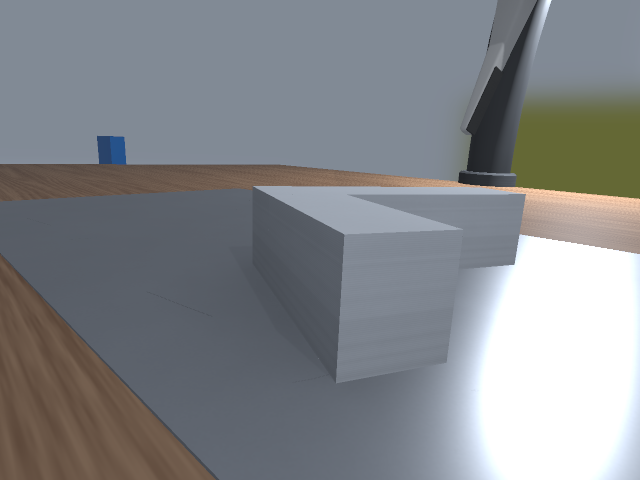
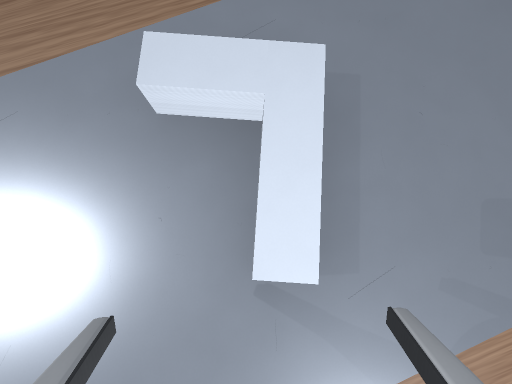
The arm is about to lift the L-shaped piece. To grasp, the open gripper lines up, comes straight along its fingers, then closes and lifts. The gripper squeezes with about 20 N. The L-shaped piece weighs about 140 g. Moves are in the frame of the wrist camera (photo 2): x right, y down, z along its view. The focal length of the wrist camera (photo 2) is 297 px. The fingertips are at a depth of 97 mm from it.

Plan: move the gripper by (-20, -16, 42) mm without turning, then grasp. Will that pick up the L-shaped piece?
No
